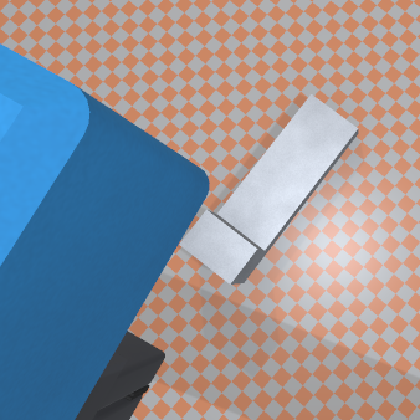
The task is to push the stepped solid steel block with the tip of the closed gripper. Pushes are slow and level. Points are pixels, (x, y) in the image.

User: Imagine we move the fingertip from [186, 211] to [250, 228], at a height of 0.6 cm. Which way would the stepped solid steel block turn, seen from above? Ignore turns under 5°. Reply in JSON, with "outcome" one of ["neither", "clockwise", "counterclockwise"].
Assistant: {"outcome": "counterclockwise"}
